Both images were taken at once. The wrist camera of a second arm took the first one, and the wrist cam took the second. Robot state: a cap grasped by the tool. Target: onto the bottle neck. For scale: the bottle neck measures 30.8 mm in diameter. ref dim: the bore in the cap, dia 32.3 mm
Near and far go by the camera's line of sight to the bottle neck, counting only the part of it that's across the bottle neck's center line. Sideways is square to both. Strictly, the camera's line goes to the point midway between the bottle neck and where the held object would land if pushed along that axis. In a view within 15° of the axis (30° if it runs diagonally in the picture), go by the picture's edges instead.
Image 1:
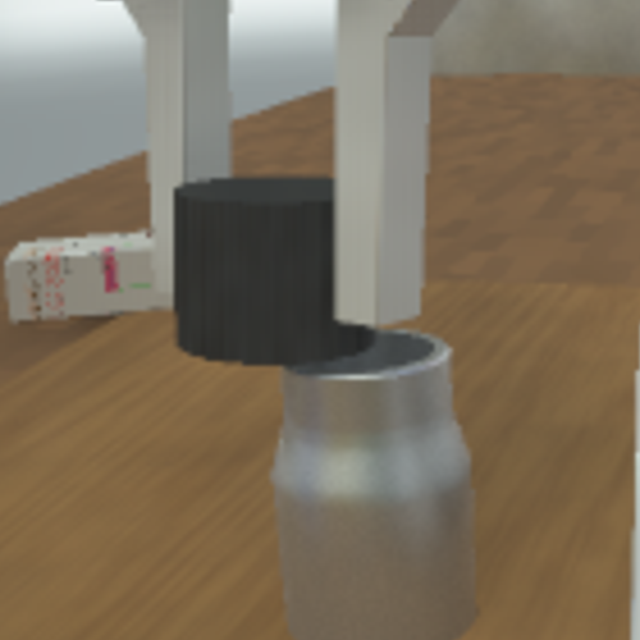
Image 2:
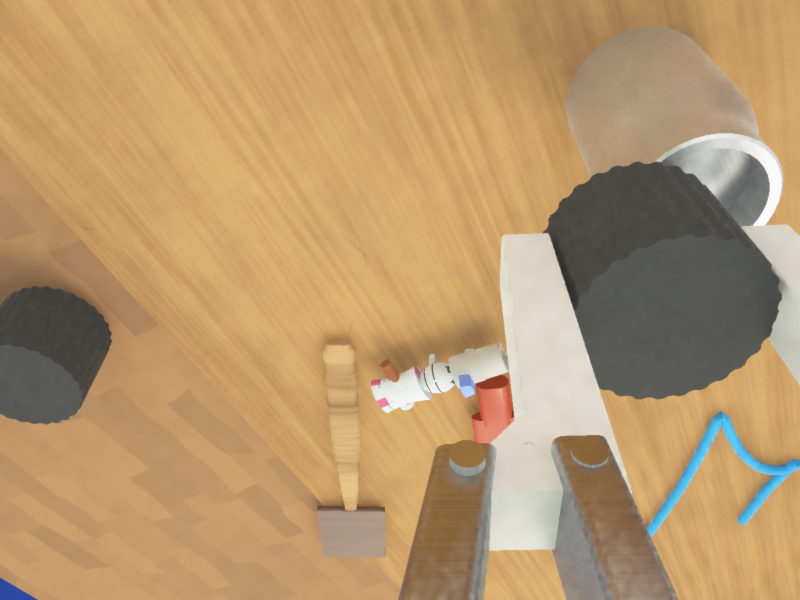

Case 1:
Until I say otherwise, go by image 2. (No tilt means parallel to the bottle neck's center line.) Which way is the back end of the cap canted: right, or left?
It's canted right.

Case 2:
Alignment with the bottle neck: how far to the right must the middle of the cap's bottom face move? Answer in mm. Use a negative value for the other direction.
16.4

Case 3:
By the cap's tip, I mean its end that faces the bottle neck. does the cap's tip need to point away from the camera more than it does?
no

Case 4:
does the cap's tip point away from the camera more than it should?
yes
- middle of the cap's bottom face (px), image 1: (276, 339)
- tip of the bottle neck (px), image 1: (364, 350)
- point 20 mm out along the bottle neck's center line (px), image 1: (359, 241)
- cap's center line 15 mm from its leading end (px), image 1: (275, 258)
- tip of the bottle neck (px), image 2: (704, 204)
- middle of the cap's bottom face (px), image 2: (627, 242)
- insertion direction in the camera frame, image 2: [0.01, -0.64, 0.77]
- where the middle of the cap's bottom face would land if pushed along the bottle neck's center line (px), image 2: (625, 237)
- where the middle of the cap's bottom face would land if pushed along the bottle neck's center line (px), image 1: (277, 350)

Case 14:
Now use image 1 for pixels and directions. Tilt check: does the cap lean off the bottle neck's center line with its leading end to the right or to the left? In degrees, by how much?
4° left

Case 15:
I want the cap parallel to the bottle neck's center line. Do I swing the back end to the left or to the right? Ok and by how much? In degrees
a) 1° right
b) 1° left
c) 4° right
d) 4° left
d
